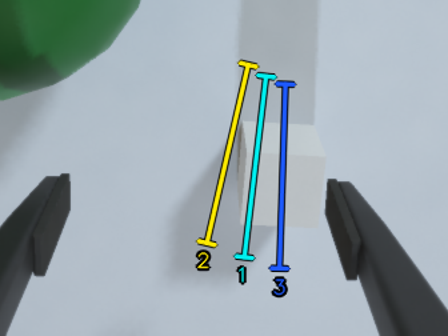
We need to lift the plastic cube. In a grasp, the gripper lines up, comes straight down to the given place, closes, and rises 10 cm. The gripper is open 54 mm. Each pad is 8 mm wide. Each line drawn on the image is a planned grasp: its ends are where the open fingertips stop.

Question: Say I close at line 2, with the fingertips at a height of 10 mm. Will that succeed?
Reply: No.
